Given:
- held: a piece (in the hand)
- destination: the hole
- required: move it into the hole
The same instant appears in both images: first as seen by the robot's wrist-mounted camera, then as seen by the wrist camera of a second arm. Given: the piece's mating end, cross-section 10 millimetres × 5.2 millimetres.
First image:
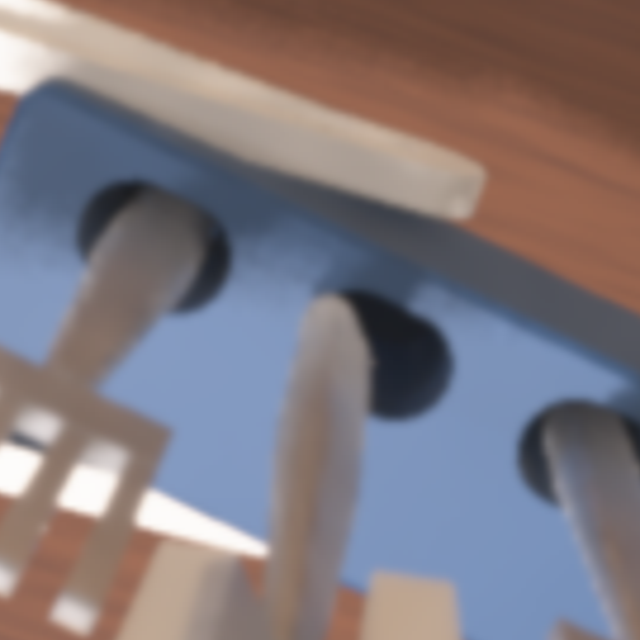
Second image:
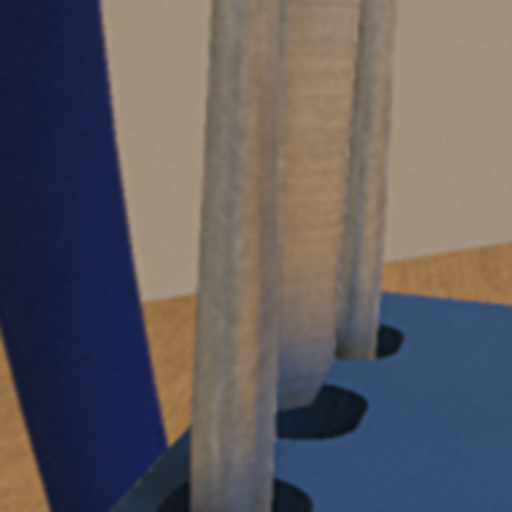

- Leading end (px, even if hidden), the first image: (338, 333)
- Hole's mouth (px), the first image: (375, 356)
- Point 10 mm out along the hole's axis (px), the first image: (373, 380)
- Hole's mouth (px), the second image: (304, 409)
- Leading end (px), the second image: (285, 402)
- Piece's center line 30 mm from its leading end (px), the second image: (301, 68)
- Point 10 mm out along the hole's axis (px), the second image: (310, 313)
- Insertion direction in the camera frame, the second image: [-0.04, 0.89, 0.46]
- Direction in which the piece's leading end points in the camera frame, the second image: [-0.04, 0.89, 0.46]
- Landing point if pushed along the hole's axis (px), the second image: (284, 424)
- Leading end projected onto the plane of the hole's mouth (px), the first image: (339, 328)
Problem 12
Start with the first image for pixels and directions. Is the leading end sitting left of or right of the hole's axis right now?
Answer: Left
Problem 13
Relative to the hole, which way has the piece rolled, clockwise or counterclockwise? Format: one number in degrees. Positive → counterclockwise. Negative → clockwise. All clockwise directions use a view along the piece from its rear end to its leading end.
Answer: -41
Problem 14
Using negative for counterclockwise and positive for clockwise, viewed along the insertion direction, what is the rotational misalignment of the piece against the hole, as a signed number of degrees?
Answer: +41°
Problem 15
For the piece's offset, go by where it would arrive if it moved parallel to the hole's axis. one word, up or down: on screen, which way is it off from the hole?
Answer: up
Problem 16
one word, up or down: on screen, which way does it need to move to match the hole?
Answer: down
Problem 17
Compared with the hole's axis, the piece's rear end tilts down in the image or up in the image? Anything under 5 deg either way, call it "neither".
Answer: neither
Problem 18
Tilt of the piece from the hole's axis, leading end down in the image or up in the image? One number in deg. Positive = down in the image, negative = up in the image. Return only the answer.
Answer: 0
